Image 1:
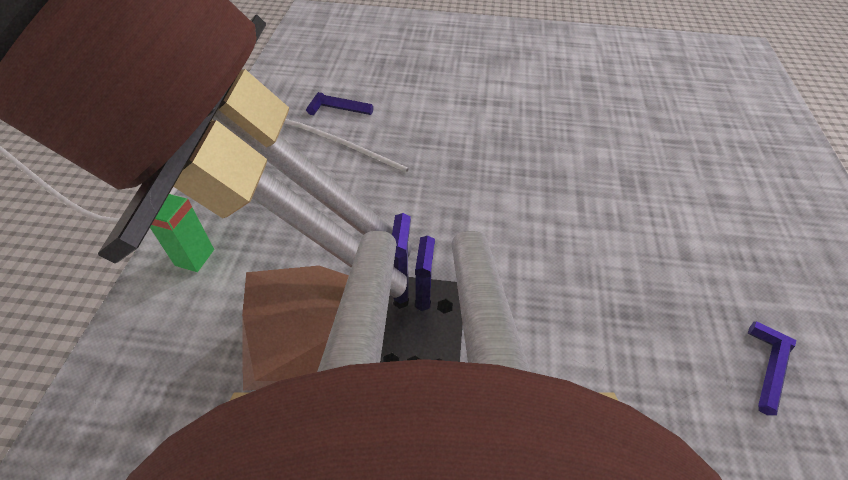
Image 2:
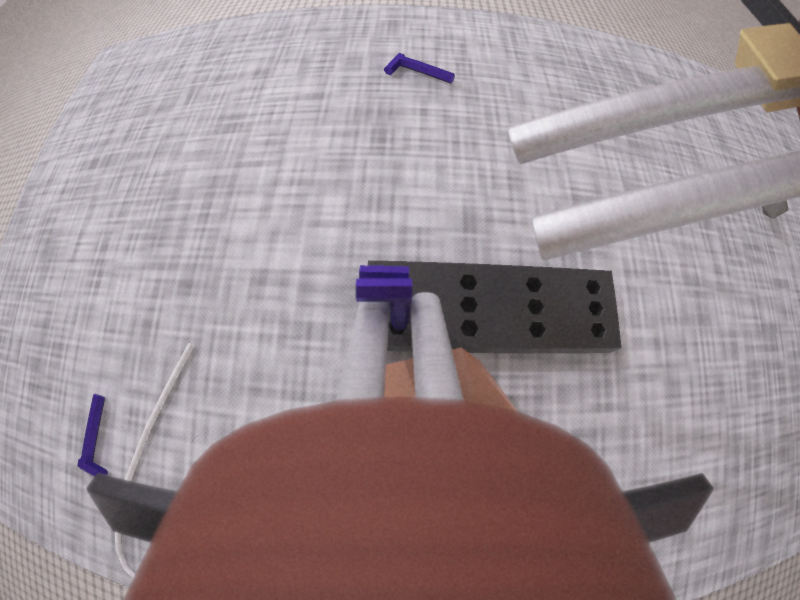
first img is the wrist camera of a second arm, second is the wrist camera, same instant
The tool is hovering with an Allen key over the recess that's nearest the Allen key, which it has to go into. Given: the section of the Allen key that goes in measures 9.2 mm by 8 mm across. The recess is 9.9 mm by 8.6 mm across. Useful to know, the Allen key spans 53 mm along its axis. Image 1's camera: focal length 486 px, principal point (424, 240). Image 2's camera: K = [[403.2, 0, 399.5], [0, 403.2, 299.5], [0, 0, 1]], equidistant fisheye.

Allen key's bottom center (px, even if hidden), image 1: (401, 297)
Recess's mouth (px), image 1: (400, 301)
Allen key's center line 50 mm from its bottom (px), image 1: (399, 242)
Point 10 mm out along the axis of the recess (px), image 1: (400, 291)
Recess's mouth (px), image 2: (397, 326)
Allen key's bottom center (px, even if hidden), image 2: (399, 322)
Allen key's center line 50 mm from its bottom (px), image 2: (399, 288)
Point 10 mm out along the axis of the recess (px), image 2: (397, 321)
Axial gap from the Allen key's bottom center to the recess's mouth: 6 mm
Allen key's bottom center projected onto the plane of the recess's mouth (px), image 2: (400, 325)
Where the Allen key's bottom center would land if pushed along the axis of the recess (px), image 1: (401, 302)
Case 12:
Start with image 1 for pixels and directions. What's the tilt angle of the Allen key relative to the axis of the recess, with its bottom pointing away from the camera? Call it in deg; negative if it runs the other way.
0
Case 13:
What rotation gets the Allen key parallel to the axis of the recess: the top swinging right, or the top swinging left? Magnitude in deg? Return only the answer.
0 deg
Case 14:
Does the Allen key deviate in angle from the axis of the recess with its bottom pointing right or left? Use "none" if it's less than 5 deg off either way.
none
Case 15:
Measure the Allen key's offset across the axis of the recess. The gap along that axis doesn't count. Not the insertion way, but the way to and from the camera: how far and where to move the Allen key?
1 mm farther from the camera
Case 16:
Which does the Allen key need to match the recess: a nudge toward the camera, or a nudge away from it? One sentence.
It needs a nudge away from the camera.
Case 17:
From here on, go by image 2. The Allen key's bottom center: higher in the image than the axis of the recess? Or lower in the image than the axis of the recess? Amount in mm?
0 mm
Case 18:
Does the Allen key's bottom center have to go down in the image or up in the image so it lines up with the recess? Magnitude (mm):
0 mm
